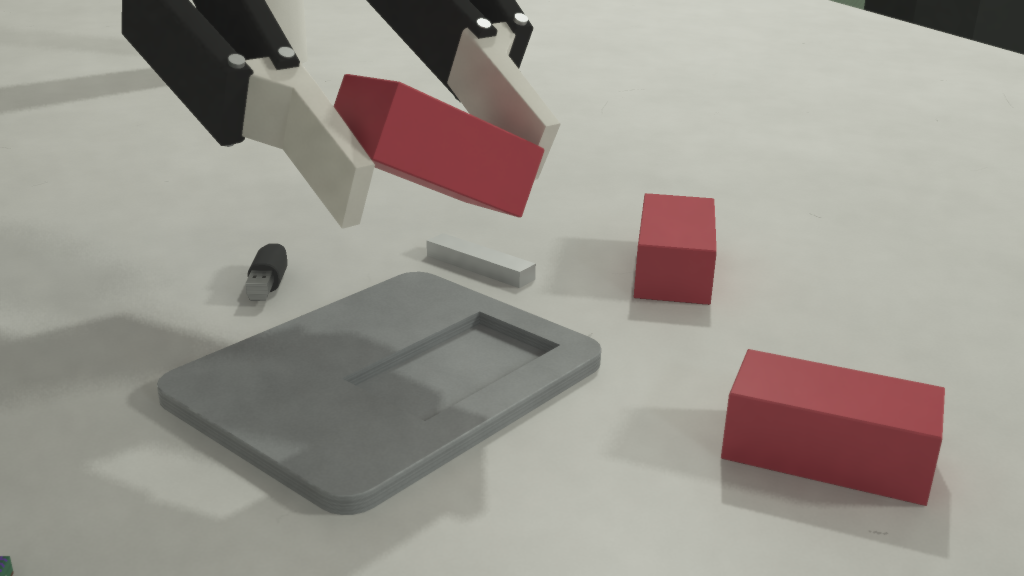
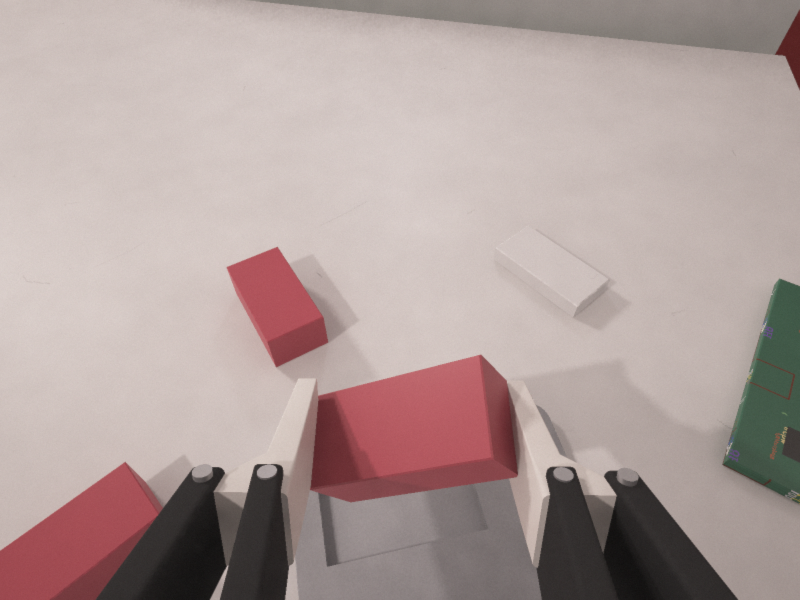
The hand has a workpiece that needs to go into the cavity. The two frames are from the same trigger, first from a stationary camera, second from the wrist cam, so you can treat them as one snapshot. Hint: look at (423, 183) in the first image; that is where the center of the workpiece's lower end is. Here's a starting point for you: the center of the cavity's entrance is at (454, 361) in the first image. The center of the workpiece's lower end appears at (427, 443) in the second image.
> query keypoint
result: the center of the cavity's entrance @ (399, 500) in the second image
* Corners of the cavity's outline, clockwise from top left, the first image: (341, 378), (479, 311), (560, 344), (424, 421)
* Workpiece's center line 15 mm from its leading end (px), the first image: (439, 135)
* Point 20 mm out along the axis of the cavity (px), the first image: (454, 306)
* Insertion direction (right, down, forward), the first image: [-0.02, 0.90, 0.43]
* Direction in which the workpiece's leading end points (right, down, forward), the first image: [-0.32, 0.95, 0.02]
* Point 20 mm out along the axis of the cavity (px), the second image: (399, 482)
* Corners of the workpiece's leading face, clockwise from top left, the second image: (354, 417), (506, 382), (519, 475), (352, 500)
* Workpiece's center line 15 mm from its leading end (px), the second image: (405, 430)
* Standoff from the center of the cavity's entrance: 62.2 mm
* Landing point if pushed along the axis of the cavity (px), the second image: (422, 508)
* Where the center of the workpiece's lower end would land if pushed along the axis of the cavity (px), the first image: (425, 365)
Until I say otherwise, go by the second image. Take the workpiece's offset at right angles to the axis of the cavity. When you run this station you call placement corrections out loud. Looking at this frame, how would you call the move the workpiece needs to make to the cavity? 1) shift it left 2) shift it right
1
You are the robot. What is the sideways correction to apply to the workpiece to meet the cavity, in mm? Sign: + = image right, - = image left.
-9.5 mm
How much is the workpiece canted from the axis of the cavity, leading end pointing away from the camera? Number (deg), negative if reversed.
10
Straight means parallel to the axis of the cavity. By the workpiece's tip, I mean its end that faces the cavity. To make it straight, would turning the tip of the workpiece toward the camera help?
Yes
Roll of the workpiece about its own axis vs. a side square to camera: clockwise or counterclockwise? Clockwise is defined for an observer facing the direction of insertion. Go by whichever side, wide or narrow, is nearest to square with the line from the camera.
Counterclockwise
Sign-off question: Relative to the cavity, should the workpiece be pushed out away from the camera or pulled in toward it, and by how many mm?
Out away from the camera, 2.6 mm
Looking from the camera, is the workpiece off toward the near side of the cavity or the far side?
Near side
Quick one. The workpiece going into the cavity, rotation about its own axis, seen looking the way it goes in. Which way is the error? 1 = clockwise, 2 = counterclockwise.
1
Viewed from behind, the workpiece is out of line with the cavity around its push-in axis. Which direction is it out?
Clockwise
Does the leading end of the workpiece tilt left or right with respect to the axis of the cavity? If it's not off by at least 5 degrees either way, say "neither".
Right
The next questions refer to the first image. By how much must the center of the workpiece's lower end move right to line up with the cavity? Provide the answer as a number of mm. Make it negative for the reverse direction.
9.5
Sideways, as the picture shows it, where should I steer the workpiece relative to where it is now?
Further right
